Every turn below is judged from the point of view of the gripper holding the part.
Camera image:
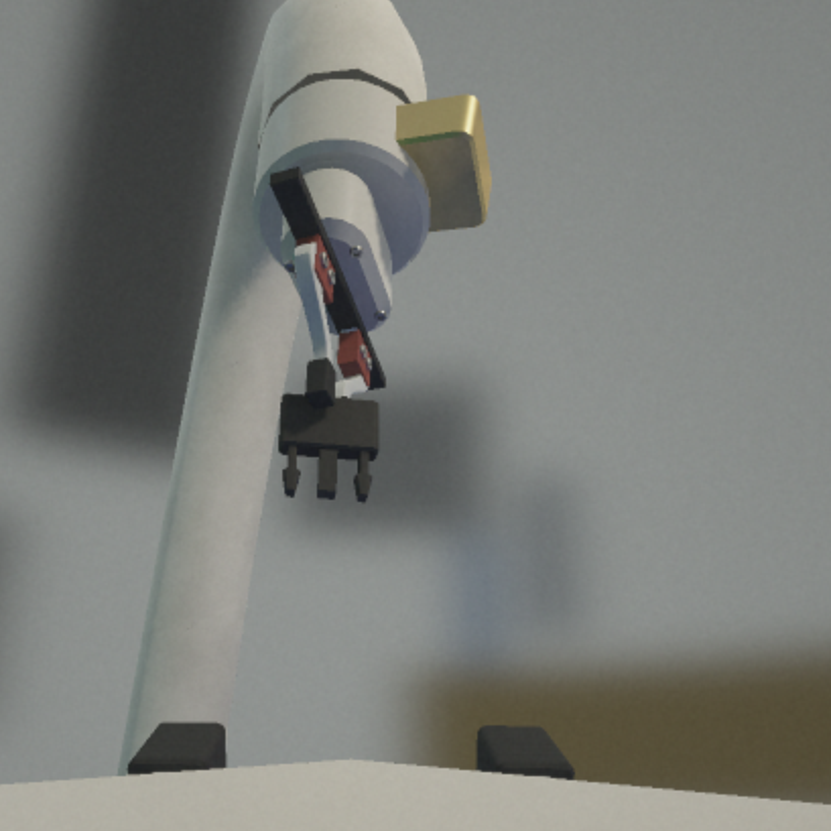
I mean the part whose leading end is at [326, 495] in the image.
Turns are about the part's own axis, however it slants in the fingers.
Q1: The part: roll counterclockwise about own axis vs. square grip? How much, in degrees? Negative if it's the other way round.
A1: 24
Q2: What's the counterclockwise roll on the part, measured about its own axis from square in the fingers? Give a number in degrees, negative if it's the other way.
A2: 24
